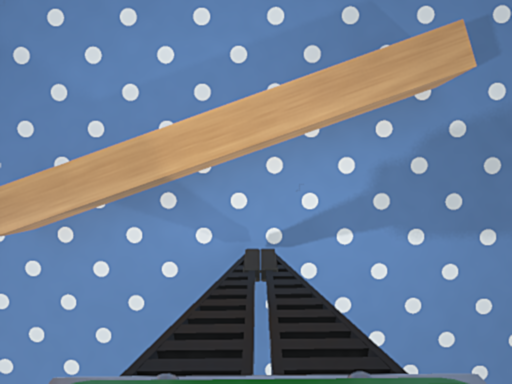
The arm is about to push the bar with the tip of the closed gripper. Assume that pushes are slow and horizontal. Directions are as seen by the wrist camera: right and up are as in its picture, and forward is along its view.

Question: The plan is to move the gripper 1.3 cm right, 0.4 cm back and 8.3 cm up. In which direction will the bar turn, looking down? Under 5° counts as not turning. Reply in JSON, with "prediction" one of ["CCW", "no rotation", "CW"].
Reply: {"prediction": "CCW"}

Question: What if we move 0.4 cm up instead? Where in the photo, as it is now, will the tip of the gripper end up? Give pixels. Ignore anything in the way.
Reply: [260, 247]

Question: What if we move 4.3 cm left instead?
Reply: [176, 254]
